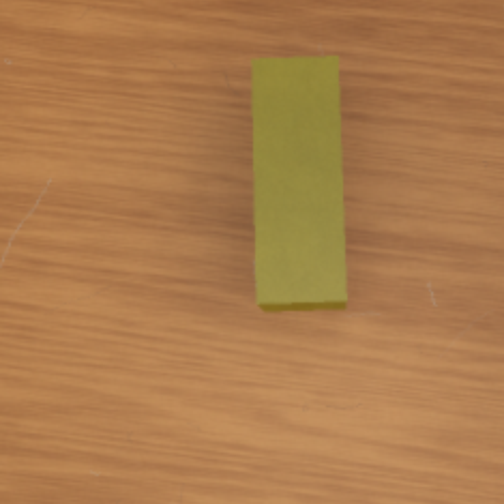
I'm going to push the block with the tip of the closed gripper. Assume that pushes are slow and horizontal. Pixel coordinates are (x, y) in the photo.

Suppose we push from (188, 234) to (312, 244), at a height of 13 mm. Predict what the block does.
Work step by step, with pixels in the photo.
In the photo, it goes mostly right.
The center of mass is at (300, 187).
The push's line passes below the center of mass.
Pushing right, below the center of mass, turns it counterclockwise.
Answer: It slides, and turns counterclockwise by about 30° (seen from above).
